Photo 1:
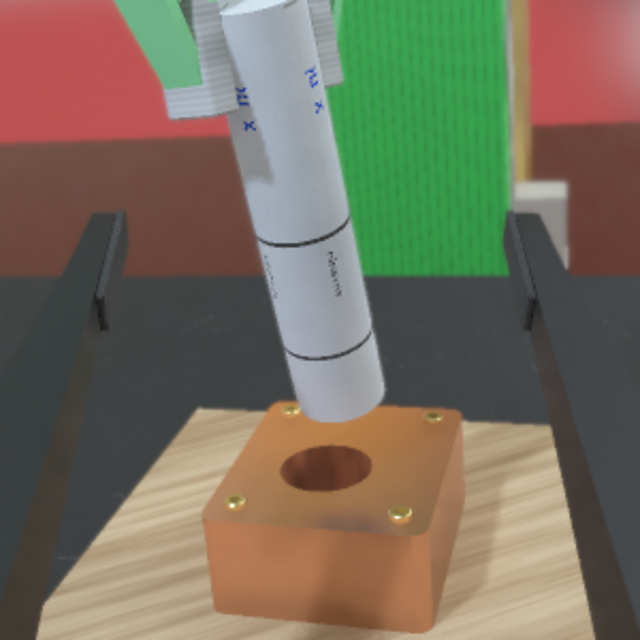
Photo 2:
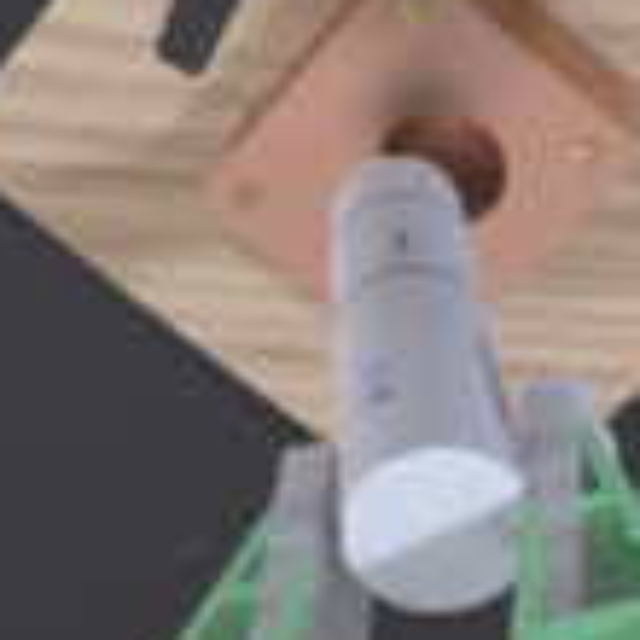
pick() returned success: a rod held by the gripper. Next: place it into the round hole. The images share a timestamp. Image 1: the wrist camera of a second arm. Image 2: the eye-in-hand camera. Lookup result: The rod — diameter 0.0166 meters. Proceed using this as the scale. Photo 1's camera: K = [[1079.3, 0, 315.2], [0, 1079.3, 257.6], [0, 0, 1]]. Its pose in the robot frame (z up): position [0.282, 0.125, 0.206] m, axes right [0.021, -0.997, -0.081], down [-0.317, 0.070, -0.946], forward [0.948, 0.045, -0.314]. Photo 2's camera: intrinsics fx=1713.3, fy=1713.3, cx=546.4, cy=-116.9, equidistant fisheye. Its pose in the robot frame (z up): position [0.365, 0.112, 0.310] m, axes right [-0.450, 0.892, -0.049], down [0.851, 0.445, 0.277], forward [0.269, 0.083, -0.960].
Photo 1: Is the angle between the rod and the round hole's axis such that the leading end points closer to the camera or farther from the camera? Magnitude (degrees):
10° farther

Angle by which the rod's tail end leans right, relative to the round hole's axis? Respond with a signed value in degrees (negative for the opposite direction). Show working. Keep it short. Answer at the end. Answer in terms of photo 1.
Leading end at [341, 395]
50 mm back along its center line: [287, 156]
If it were straight, that would be at [320, 135]
The difference has a component of 34.1 px left
At about 5.84 px/mm, that's 34.1 / 5.84 = 5.8 mm
Its tail end leans asin(5.8 / 50) = 7° that way, so its leading end points right
Answer: -7
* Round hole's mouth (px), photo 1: [326, 467]
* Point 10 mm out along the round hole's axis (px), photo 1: [322, 420]
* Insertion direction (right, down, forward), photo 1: [0.08, 0.95, 0.31]
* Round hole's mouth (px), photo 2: [442, 170]
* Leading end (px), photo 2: [396, 217]
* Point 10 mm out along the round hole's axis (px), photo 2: [434, 203]
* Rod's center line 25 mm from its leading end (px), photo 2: [406, 294]
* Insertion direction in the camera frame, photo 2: [0.05, -0.28, 0.96]
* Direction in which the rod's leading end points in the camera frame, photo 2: [-0.13, -0.17, 0.98]
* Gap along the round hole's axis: 14.1 mm
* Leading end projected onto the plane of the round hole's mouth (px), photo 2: [409, 169]
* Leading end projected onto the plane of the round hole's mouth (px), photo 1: [346, 461]

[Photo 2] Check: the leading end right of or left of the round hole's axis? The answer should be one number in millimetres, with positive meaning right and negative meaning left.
-4.3

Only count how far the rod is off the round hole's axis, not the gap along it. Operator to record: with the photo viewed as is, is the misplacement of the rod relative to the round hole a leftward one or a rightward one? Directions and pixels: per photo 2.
Leftward

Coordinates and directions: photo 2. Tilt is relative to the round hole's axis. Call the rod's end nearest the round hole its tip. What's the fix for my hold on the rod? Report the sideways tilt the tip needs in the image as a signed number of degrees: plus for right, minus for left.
8°

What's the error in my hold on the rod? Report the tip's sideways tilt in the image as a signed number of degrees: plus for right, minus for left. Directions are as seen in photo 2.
-8°
